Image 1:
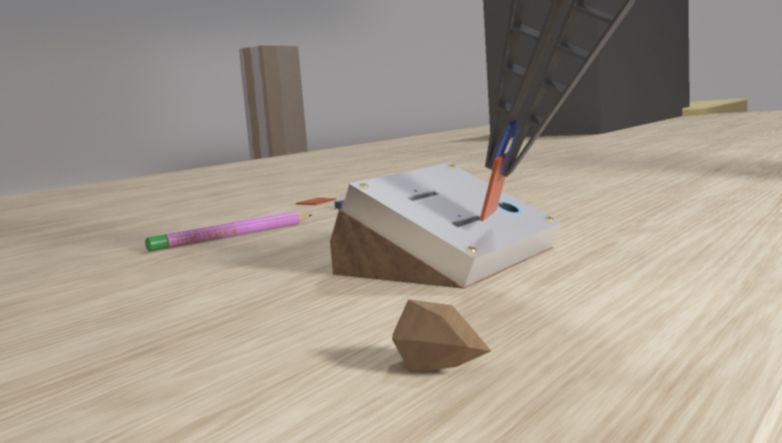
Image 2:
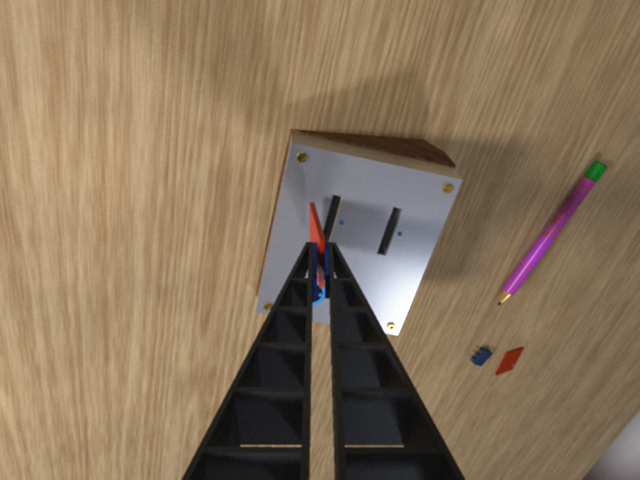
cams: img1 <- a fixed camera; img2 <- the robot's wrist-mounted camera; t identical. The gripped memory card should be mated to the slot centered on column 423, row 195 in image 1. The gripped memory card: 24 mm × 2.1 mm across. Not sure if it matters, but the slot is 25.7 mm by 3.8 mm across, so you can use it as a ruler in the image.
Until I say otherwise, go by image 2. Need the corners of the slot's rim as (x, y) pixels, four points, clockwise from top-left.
[393, 207], [401, 209], [385, 254], [377, 253]

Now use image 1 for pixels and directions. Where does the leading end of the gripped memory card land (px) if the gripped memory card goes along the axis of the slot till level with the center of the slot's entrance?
[483, 229]

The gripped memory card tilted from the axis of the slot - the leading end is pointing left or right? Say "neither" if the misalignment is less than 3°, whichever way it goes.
Right

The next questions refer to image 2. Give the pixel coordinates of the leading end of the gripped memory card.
[311, 225]

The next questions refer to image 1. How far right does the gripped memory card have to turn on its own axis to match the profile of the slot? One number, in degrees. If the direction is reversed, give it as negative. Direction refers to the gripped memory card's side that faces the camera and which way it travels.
-13

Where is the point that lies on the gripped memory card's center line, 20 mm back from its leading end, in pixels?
[497, 178]

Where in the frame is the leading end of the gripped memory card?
[488, 215]

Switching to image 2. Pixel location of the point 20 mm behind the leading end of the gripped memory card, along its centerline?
[317, 248]

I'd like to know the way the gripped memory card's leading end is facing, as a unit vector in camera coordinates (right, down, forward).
[-0.14, -0.53, 0.83]

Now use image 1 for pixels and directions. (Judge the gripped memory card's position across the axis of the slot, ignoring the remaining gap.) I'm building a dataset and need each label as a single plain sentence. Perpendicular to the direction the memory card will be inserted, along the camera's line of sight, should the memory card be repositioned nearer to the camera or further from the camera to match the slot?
It should be repositioned further from the camera.

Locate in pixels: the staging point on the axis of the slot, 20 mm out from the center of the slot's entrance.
[434, 161]

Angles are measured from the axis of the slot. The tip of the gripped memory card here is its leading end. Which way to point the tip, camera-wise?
Away from the camera.

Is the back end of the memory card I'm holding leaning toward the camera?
No.

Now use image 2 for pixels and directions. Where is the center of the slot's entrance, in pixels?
[389, 231]

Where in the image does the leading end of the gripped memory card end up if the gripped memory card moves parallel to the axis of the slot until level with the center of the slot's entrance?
[311, 217]

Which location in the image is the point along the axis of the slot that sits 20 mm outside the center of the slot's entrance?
[397, 253]
